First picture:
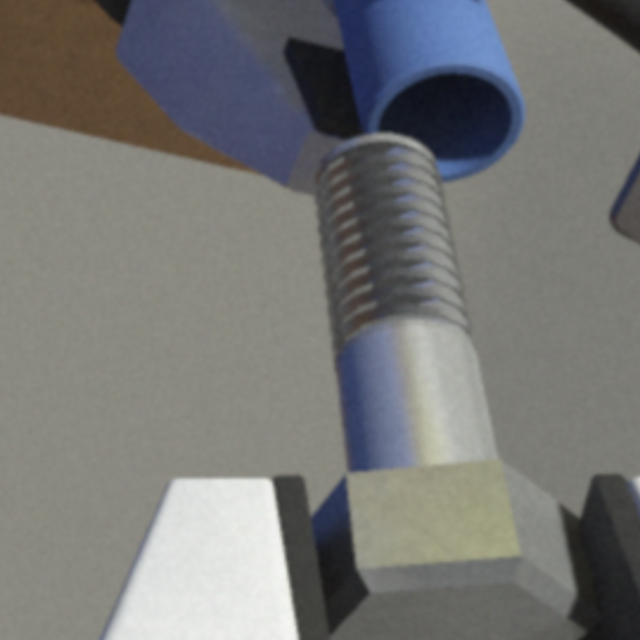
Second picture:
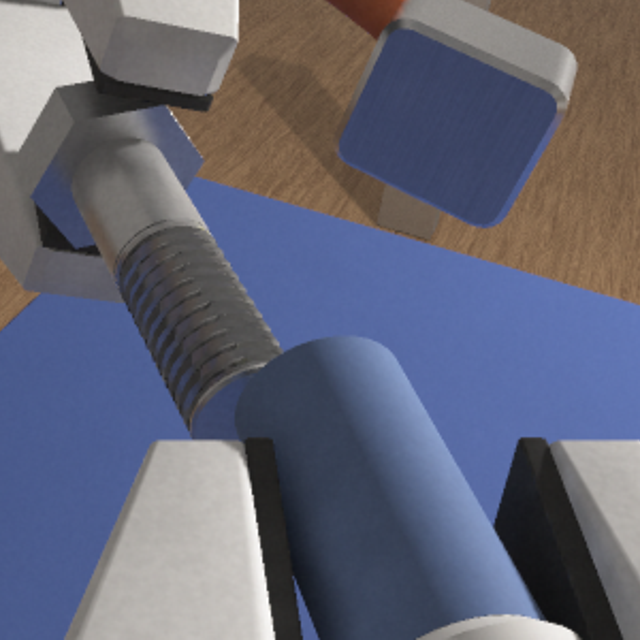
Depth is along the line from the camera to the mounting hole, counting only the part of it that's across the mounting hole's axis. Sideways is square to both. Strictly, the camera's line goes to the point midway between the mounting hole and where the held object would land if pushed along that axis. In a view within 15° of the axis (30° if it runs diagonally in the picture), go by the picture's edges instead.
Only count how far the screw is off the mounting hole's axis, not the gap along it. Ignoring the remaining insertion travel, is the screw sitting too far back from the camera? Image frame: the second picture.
Yes.

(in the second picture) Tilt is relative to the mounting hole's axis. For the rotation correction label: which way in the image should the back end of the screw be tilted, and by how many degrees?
Right, 5°

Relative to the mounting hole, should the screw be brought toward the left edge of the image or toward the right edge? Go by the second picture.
It should be brought toward the right edge.

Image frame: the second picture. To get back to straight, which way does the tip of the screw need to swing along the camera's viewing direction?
Toward the camera
